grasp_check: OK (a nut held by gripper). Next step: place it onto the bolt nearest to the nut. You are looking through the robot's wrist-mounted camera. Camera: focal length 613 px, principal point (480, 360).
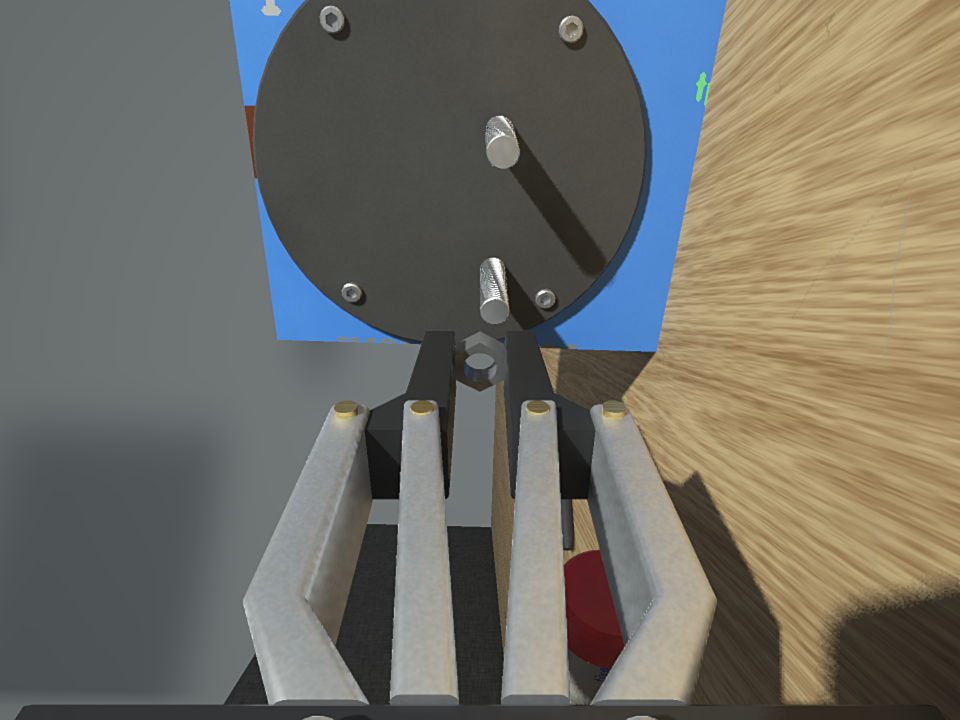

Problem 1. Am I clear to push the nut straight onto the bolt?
No. Shift the nut 4 mm right and 12 mm toward the camera. Then push it straight on.
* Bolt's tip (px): (494, 311)
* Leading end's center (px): (479, 355)
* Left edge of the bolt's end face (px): (480, 312)
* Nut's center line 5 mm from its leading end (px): (479, 364)
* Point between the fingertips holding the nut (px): (479, 361)
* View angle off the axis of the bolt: 25 degrees
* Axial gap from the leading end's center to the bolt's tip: 2 mm
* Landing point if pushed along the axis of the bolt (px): (479, 351)
